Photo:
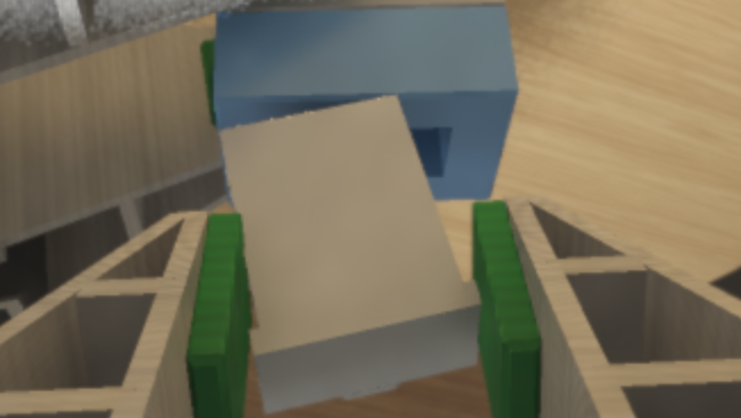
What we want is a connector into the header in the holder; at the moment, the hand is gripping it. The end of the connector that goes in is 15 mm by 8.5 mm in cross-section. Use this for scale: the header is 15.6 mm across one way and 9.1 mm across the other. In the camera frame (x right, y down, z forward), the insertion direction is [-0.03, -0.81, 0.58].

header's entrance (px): [363, 155]
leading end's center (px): [310, 142]
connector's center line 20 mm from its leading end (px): [367, 348]
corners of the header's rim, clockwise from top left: [277, 131], [452, 127], [443, 177], [280, 181]
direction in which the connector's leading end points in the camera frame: [-0.22, -0.70, 0.68]
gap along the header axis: 3 mm
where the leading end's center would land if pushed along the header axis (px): [309, 115]
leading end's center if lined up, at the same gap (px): [364, 180]

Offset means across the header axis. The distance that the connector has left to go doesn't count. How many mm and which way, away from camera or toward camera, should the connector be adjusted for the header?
7 mm away from the camera.

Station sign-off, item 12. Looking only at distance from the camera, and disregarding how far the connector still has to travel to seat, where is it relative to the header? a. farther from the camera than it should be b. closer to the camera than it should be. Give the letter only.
b

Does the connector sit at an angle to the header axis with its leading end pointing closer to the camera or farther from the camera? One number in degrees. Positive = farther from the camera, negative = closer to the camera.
8

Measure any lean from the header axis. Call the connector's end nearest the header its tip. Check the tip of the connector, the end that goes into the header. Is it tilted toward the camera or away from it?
Away from it

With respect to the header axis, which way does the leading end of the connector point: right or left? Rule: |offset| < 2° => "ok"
left
